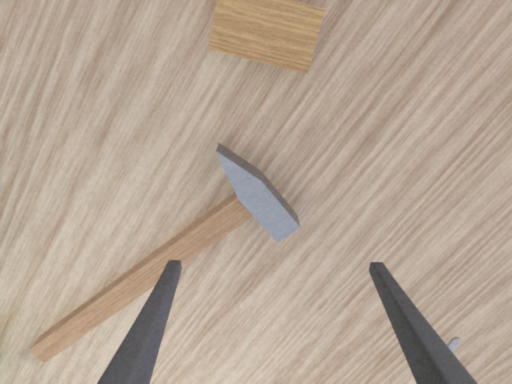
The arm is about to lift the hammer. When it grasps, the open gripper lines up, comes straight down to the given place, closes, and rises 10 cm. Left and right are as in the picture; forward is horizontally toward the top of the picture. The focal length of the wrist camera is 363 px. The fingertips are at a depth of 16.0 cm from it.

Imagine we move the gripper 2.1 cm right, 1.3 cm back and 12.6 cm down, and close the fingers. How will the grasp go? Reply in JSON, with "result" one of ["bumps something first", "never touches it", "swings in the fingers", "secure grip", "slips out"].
{"result": "bumps something first"}

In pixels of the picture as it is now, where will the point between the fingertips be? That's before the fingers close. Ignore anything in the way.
(293, 185)

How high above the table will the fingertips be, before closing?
0.6 cm

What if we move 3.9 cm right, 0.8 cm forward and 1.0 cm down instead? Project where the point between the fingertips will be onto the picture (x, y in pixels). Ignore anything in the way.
(360, 238)

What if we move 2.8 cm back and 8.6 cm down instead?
(268, 227)

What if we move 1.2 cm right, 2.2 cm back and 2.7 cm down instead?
(294, 272)

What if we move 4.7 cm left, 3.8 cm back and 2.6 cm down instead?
(186, 296)

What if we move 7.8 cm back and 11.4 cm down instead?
(266, 265)

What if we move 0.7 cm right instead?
(292, 265)

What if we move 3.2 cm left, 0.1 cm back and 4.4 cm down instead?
(214, 221)

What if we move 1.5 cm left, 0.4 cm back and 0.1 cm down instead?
(242, 271)
